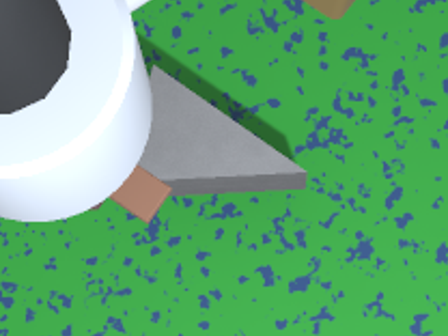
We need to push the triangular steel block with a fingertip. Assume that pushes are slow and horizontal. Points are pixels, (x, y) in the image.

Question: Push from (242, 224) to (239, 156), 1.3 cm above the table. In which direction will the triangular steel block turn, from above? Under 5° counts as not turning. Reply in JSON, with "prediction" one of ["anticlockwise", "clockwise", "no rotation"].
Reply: {"prediction": "anticlockwise"}

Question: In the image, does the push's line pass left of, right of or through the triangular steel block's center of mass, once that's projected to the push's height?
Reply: Right of it

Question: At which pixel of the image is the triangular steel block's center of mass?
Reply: (194, 148)

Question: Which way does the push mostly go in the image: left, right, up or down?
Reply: up
